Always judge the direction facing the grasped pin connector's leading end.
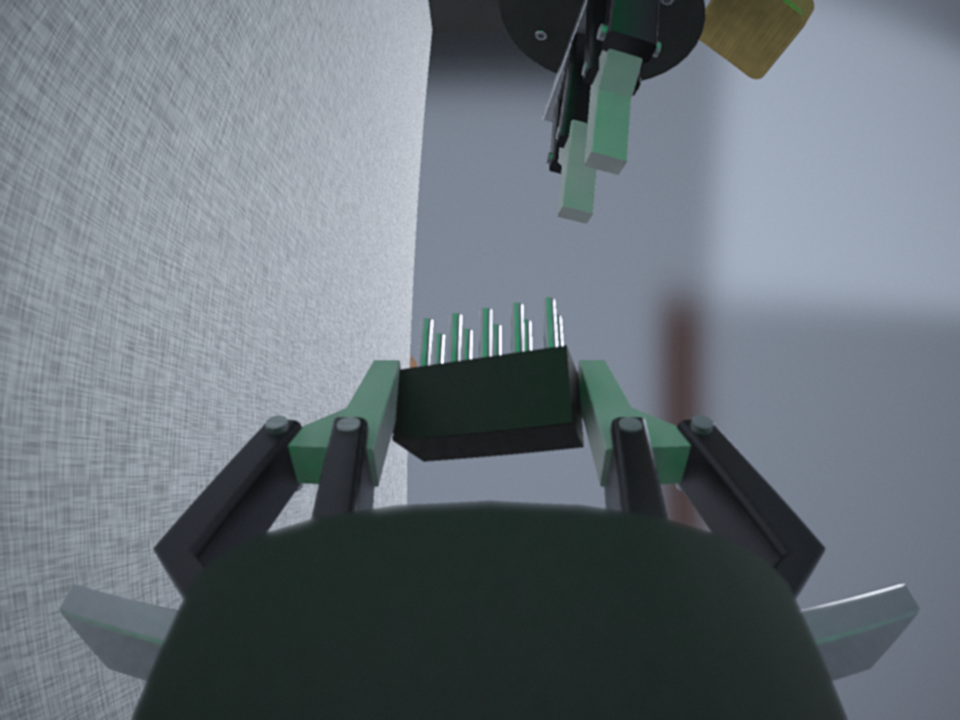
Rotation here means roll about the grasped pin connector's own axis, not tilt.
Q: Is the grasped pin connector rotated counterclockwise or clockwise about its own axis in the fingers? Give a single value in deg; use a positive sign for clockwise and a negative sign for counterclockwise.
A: 18
